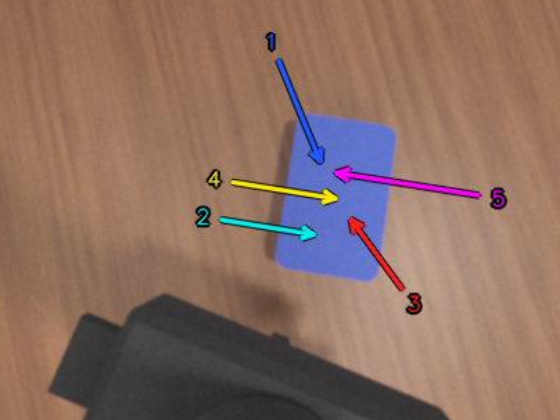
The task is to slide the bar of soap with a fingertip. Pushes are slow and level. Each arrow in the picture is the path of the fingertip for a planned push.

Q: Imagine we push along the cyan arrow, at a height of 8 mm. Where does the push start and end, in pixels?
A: From [221, 219] to [313, 234]

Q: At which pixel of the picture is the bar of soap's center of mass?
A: [334, 197]

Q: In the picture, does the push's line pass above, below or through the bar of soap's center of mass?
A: Below it

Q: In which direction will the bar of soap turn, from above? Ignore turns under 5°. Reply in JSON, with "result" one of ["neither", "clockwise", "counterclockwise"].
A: {"result": "counterclockwise"}
